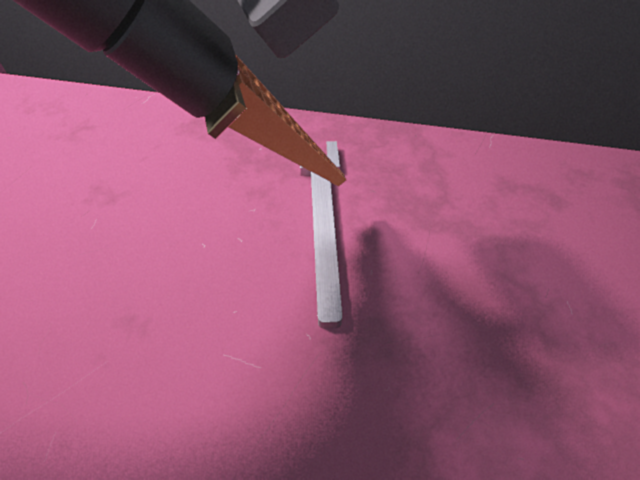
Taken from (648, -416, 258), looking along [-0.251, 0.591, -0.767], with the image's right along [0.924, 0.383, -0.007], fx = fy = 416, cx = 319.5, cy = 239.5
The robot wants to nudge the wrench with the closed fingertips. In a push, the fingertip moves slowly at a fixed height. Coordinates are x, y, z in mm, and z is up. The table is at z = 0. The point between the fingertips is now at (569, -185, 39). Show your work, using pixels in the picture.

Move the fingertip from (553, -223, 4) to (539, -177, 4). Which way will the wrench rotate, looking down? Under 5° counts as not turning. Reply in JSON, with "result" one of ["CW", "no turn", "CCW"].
Center of mass: (322, 211)
Path: (304, 238) to (311, 196)
Looking along the push, its line passes 12 mm left of the center of mass.
The fingertip meets that side 82° from head-on, so it slides along it, and the force ends up near the center of mass.
Answer: {"result": "no turn"}
